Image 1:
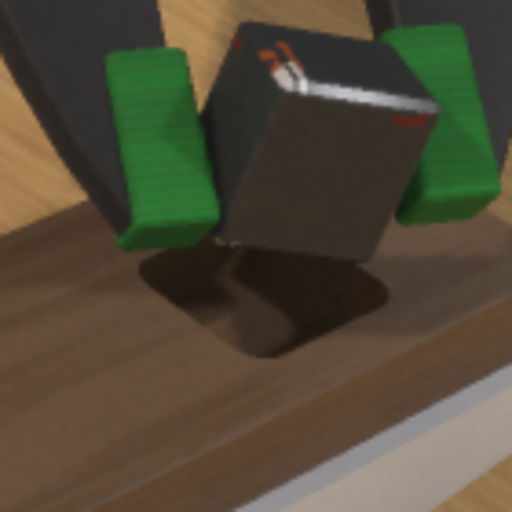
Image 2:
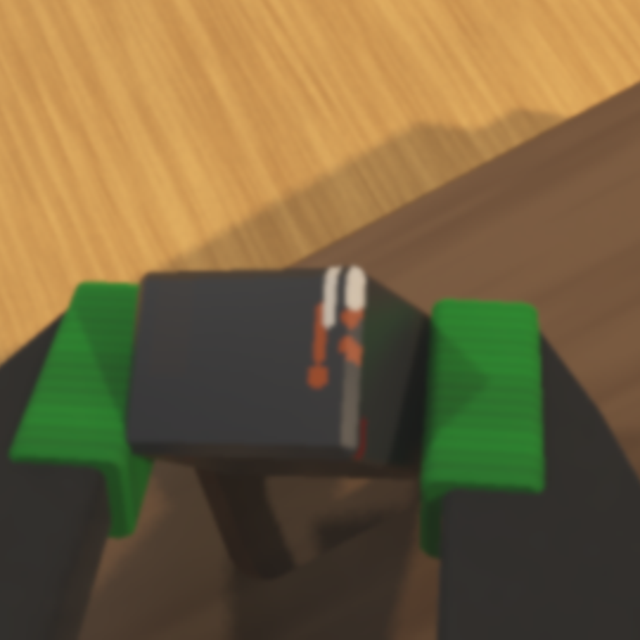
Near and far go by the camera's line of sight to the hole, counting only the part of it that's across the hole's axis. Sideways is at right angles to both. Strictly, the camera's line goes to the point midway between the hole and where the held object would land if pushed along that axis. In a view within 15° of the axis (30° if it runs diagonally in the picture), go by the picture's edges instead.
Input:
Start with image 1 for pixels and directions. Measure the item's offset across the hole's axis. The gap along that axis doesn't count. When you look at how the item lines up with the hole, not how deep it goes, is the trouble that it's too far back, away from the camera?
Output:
No
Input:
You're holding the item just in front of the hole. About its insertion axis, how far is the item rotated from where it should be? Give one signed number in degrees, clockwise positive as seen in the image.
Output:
+29°
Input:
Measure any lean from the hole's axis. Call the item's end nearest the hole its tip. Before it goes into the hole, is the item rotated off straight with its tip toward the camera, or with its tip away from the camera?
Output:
It's rotated with its tip toward the camera.
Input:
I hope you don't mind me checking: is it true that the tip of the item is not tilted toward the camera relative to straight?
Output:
No
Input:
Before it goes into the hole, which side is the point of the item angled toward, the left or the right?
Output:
It's angled toward the left.
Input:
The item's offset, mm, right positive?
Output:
-1.4 mm
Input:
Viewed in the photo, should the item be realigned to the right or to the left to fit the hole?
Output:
Right
